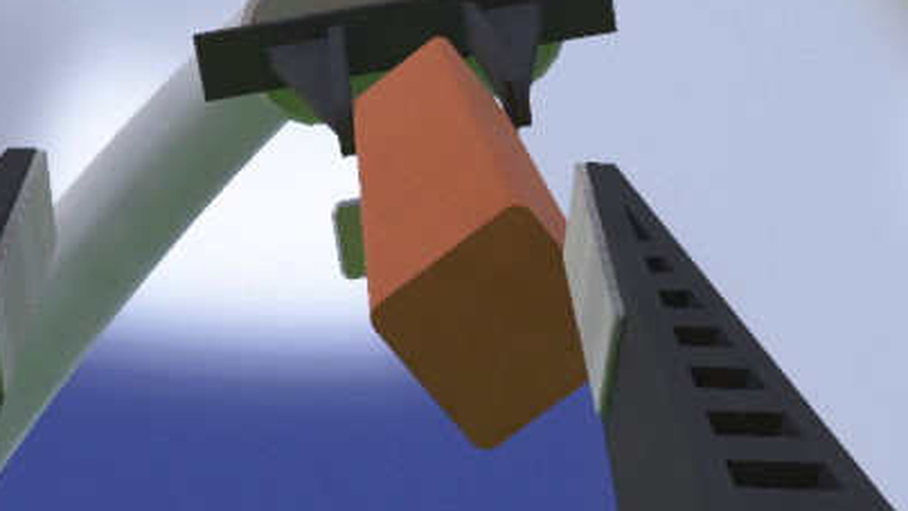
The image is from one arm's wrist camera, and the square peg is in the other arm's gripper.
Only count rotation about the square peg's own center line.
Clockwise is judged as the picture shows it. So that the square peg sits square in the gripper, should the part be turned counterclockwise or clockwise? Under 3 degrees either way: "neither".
clockwise
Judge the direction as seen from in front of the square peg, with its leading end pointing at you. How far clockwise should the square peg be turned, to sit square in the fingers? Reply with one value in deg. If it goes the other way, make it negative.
+29
